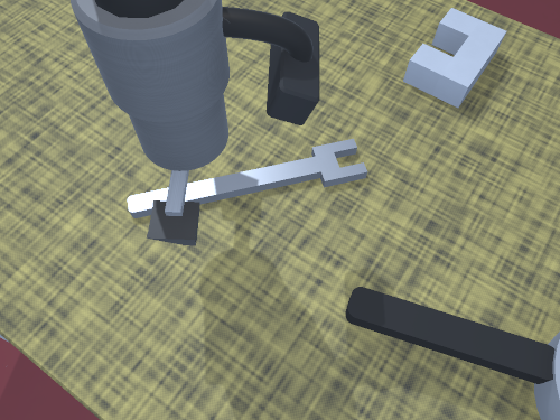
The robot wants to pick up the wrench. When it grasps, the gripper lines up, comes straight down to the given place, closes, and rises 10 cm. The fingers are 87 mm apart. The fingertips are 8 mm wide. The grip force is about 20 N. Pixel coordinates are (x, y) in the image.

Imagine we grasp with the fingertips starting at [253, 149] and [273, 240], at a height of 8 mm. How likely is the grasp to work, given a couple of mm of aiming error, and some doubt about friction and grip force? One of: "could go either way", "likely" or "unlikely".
could go either way
